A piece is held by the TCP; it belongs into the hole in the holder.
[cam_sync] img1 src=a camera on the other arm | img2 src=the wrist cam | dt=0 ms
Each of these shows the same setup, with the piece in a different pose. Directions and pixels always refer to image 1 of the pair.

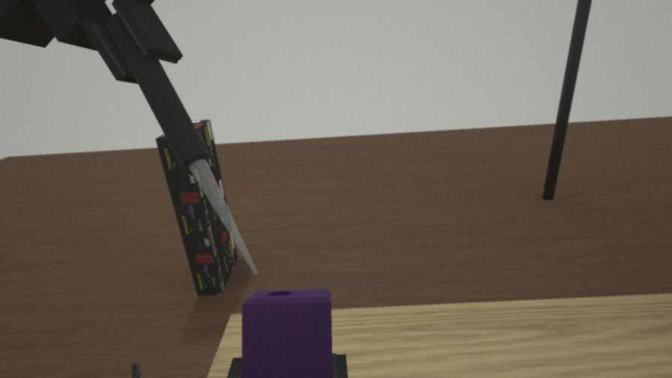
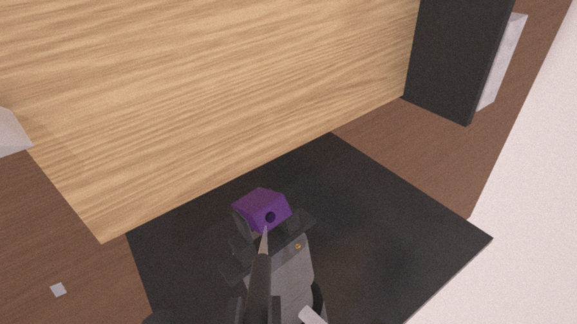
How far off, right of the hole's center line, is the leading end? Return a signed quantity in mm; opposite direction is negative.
-7.7
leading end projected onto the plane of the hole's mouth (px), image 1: (256, 294)
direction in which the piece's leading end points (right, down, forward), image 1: [0.50, 0.86, -0.13]
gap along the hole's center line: 6.5 mm

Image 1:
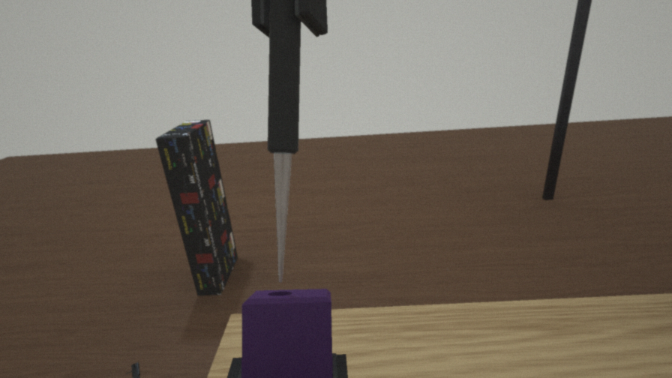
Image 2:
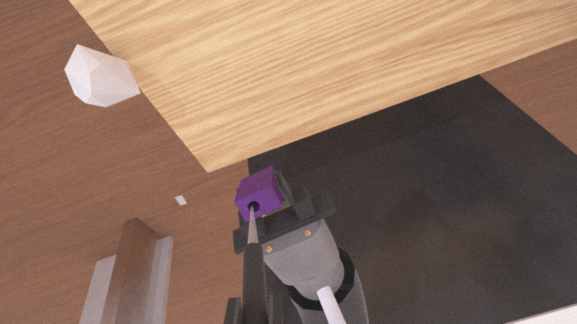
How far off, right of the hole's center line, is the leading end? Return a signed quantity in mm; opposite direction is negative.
0.2
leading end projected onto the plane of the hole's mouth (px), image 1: (280, 292)
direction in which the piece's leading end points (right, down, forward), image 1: [-0.02, 1.00, 0.03]
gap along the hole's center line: 3.6 mm
